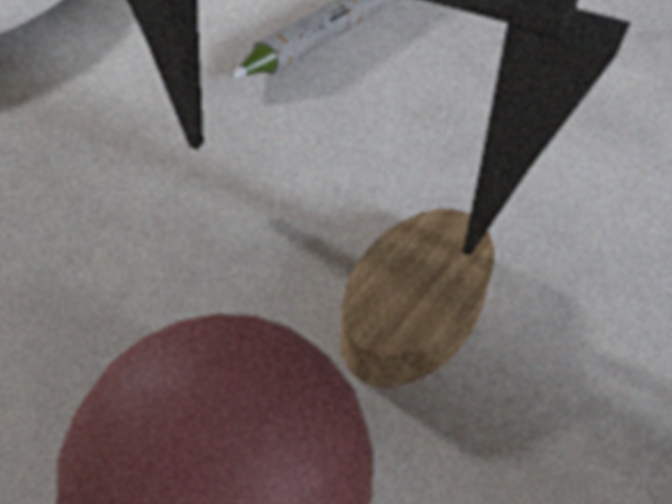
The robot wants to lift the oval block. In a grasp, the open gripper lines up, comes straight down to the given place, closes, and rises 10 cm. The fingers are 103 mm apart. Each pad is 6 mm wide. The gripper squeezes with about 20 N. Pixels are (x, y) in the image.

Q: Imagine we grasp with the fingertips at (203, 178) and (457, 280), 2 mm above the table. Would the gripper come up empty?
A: Yes
